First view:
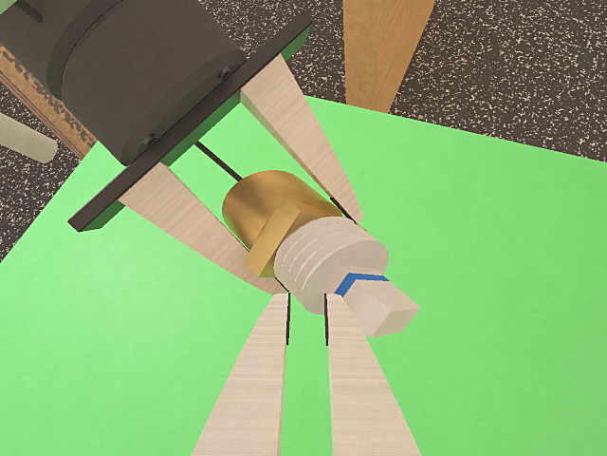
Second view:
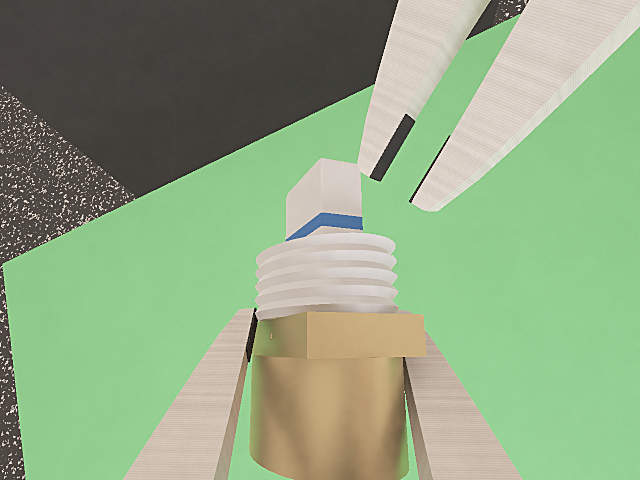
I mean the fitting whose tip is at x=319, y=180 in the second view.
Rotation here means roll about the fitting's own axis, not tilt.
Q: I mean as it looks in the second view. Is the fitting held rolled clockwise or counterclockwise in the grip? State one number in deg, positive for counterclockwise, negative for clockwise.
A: -22.8

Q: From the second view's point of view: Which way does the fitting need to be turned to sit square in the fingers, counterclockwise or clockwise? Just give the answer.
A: counterclockwise

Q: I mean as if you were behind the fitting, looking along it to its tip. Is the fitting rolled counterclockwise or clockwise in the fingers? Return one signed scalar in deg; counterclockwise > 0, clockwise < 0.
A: -22.8

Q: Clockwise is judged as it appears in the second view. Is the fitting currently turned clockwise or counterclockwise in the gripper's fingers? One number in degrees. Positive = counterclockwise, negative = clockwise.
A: -22.8
